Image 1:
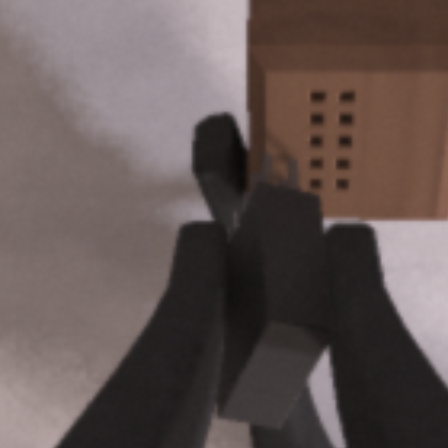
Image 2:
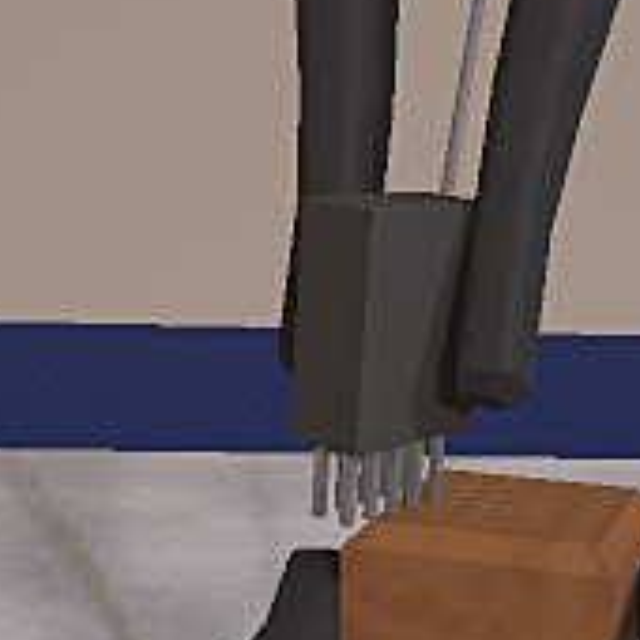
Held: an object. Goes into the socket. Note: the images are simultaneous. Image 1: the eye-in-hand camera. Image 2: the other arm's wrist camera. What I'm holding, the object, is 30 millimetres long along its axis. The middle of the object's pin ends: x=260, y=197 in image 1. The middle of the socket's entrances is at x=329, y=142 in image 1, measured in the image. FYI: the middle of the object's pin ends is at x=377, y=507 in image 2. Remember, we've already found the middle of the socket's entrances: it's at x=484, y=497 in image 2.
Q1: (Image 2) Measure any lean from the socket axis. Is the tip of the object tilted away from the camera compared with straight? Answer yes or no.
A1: yes
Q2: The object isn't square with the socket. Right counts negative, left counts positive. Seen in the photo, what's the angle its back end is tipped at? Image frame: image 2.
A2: -3°
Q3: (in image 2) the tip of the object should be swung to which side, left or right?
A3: right
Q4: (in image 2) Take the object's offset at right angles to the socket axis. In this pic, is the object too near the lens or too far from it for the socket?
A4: Too near
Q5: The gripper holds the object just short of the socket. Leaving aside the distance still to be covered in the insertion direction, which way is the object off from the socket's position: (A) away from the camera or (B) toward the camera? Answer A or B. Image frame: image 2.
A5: B
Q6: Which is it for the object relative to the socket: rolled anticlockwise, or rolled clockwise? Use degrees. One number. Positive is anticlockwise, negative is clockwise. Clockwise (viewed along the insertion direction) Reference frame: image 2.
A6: -19
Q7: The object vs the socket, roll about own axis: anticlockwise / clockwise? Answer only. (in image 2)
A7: clockwise
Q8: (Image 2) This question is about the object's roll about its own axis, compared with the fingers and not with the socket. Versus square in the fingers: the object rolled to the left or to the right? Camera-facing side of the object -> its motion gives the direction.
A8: left
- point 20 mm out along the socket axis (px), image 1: x=334, y=253
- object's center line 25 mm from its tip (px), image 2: x=396, y=253
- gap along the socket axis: 0.0 cm
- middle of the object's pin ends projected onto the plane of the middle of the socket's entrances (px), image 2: x=377, y=510
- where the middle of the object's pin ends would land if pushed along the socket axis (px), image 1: x=260, y=195
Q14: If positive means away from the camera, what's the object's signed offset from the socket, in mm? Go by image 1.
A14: +9 mm
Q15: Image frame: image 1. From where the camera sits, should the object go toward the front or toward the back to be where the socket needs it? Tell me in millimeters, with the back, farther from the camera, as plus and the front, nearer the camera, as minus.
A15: -9 mm
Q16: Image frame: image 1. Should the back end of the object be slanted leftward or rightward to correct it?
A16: It should be slanted leftward.
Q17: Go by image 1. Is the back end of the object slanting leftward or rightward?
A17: It slants rightward.
